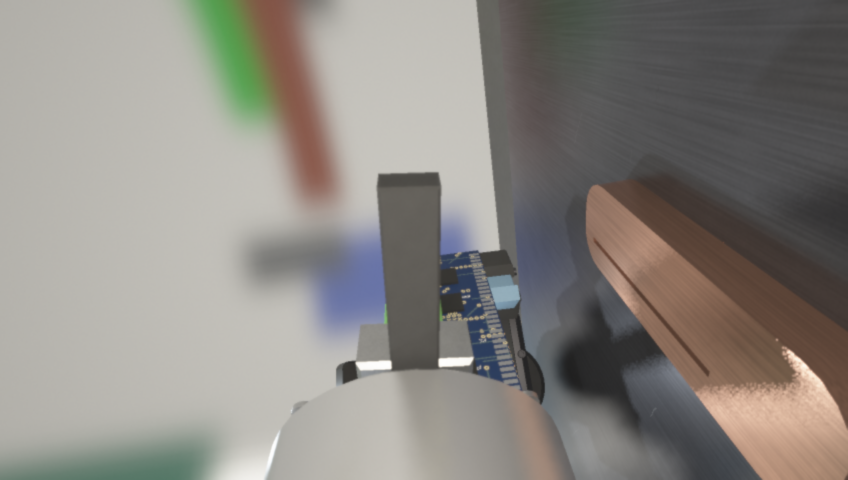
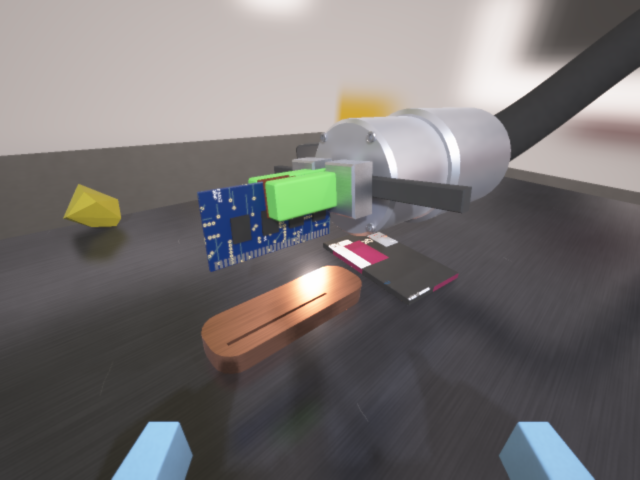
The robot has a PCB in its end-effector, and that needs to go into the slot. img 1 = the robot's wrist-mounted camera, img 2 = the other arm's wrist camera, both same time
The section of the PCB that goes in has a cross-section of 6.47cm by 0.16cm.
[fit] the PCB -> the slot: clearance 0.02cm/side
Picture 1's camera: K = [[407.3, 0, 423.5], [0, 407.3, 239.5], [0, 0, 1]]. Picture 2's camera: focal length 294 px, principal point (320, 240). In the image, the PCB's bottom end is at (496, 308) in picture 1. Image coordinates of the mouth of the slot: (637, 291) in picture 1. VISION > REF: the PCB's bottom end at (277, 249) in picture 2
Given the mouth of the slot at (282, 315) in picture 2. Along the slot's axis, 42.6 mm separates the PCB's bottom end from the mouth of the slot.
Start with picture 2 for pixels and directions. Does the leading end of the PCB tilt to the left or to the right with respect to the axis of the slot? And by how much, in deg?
Right, 1°

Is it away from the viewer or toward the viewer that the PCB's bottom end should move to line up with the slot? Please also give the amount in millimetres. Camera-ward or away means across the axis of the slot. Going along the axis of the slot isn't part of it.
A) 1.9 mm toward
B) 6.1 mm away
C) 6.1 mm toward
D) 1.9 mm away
D

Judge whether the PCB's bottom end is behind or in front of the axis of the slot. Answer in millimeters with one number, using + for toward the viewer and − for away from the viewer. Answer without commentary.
+1.9

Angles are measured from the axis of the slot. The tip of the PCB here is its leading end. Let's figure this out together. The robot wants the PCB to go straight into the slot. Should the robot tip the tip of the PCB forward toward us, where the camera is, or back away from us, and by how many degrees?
Back away from us, 2 degrees.

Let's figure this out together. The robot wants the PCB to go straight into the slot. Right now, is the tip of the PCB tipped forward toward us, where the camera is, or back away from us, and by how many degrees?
Forward toward us, 2 degrees.

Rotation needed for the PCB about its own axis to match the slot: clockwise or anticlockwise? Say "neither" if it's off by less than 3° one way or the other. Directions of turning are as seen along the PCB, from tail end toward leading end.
neither

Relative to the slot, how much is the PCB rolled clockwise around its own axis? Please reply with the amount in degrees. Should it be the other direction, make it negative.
+2
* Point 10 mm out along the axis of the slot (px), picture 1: (604, 296)
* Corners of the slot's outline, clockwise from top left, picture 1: (594, 237), (707, 369), (706, 375), (594, 242)
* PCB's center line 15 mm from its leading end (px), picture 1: (448, 314)
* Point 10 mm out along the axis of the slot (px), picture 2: (282, 301)
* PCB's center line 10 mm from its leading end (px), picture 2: (276, 230)
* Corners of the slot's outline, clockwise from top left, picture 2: (228, 342), (324, 292), (326, 294), (229, 345)
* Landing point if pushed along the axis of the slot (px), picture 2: (278, 318)
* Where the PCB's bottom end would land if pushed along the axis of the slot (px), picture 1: (632, 285)
